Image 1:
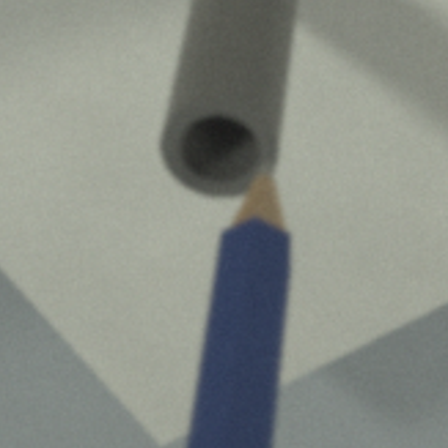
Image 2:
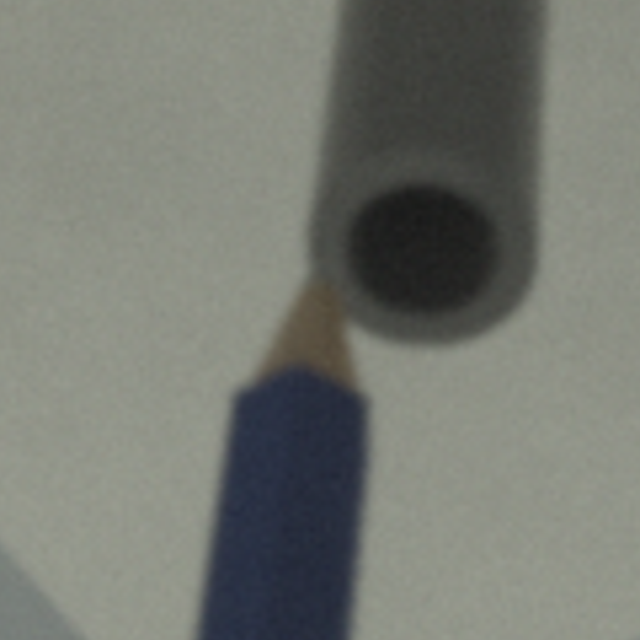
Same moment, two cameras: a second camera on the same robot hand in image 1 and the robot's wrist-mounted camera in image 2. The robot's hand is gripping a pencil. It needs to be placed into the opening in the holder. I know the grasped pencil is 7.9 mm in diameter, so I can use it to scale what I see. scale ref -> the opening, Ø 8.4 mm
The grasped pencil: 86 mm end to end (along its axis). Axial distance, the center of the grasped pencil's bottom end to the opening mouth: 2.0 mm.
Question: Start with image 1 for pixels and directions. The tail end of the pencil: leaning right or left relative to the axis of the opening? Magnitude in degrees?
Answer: 0.0°
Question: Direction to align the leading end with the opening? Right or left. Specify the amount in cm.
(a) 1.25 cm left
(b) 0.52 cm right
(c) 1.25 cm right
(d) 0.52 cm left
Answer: d
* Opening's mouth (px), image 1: [219, 149]
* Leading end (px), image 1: [267, 164]
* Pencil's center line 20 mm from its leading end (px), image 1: [251, 283]
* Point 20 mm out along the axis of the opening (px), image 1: [199, 265]
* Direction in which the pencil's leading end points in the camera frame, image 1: [0.11, -0.44, 0.89]
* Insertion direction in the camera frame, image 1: [0.11, -0.44, 0.89]
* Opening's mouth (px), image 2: [422, 250]
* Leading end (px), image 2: [322, 260]
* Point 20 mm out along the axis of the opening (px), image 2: [401, 482]
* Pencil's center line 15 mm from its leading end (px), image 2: [300, 432]
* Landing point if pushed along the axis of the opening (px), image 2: [325, 239]
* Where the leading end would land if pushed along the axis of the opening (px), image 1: [268, 154]
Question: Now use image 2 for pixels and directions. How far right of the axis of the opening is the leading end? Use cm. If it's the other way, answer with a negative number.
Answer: -0.52
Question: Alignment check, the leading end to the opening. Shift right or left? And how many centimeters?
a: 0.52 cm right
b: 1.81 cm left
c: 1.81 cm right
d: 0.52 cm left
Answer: a
